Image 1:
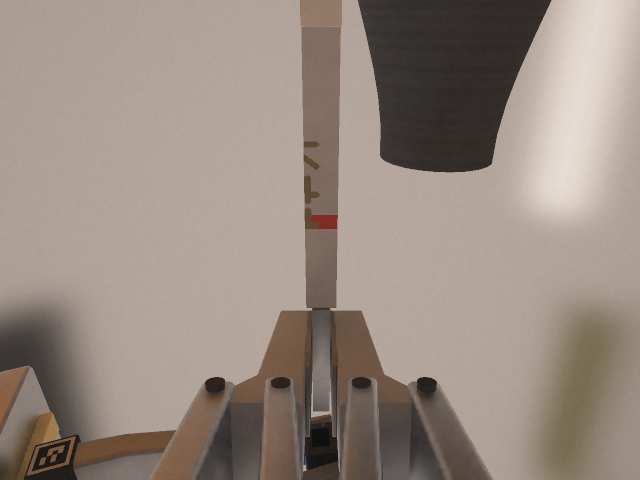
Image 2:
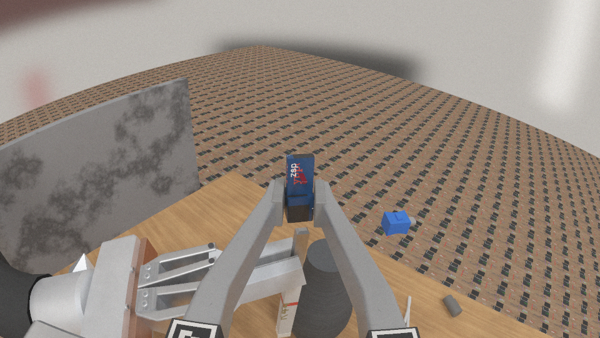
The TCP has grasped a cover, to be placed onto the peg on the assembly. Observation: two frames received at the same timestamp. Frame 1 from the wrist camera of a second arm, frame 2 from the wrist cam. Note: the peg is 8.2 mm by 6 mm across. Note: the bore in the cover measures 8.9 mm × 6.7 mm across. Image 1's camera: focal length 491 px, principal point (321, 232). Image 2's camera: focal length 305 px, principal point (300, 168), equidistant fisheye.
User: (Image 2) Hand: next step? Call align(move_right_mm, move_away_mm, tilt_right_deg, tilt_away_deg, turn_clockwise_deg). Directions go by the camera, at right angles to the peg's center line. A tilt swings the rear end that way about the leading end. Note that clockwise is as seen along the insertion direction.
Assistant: align(4.0, 1.9, 6, -4, -3)

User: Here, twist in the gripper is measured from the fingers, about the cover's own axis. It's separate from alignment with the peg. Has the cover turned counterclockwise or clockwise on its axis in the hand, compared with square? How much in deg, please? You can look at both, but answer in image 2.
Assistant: Counterclockwise, 12.7°

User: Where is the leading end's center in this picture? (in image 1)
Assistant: (320, 437)

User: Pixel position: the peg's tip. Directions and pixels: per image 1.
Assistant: (321, 405)

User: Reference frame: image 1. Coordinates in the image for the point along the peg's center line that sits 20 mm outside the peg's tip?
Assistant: (321, 442)

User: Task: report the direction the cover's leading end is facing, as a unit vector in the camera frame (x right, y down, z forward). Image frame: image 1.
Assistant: [-0.10, -0.92, -0.39]

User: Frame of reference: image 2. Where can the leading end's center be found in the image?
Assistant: (298, 215)

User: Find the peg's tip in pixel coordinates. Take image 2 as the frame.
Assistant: (302, 229)

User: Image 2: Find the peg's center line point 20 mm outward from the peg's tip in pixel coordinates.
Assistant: (307, 204)

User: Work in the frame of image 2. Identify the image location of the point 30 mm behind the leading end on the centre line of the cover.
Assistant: (299, 171)

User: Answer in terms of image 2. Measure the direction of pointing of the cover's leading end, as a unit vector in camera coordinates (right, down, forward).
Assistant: [-0.03, 0.89, 0.46]

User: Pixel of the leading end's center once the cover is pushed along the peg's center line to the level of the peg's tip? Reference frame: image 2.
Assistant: (295, 230)

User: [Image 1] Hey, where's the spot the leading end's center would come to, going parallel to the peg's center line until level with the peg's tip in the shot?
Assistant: (320, 414)

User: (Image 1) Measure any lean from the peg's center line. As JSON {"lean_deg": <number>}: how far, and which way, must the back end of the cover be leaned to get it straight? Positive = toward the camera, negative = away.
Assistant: {"lean_deg": -4.3}
